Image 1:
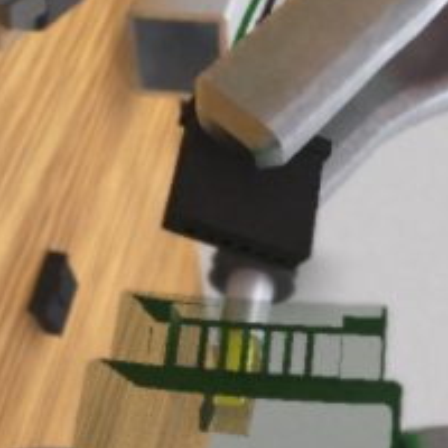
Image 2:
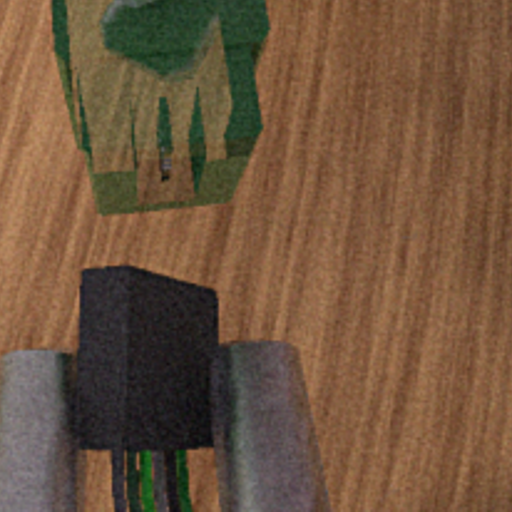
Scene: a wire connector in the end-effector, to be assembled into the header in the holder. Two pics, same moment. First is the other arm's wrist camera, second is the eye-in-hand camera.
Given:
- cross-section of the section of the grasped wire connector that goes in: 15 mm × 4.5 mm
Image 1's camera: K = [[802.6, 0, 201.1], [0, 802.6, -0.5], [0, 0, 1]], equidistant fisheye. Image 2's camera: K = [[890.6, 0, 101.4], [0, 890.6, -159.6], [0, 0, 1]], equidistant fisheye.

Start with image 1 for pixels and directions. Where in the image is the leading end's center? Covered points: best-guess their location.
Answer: x=235, y=245

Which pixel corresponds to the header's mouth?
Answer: x=259, y=316

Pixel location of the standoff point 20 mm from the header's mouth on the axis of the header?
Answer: x=277, y=131

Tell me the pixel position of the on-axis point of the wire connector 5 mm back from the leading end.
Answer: x=243, y=203

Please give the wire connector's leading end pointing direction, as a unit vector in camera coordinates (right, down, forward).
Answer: [-0.18, 0.73, -0.66]

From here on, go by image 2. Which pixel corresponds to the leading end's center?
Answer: x=153, y=279

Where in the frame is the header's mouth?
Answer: x=169, y=182

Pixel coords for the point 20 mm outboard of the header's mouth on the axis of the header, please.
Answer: x=195, y=417

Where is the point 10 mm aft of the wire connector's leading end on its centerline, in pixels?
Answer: x=152, y=394

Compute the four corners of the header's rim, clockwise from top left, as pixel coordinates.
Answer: x=137, y=161, x=207, y=154, x=195, y=199, x=138, y=205

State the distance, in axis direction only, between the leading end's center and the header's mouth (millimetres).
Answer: 8 mm

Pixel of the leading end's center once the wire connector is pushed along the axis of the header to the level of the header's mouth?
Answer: x=144, y=193

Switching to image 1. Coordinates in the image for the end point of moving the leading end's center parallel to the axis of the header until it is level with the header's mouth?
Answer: x=227, y=319

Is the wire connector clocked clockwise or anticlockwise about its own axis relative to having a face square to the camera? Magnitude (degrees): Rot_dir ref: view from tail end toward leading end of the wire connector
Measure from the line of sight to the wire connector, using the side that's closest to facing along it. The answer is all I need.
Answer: anticlockwise, 20.5 degrees

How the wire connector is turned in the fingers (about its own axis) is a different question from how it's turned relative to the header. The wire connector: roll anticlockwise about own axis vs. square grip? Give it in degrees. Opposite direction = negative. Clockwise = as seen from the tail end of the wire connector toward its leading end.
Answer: 30.9

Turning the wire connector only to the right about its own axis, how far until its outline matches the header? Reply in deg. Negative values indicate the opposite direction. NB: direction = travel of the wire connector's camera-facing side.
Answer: -31.4

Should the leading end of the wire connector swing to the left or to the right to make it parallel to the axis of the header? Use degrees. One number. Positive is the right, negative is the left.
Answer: 3.3

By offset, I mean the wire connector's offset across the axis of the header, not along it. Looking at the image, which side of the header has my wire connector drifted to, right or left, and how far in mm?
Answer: Left, 3 mm

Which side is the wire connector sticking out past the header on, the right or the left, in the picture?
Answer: left

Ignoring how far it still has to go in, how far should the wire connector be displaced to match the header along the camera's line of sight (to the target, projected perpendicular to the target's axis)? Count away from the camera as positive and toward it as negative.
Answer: -3 mm

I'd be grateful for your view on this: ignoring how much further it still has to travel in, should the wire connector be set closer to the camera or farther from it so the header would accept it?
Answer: closer

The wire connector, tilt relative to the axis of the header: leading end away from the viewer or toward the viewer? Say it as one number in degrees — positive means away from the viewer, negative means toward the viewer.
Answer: -5.8

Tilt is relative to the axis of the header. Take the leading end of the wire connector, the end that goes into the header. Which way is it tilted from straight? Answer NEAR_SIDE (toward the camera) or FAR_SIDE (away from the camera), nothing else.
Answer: NEAR_SIDE

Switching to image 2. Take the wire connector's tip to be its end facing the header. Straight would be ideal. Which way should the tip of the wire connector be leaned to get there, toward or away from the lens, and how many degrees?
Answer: Toward the lens, 2.6°

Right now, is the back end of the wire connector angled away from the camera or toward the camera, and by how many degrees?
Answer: Toward the camera, 2.6 degrees
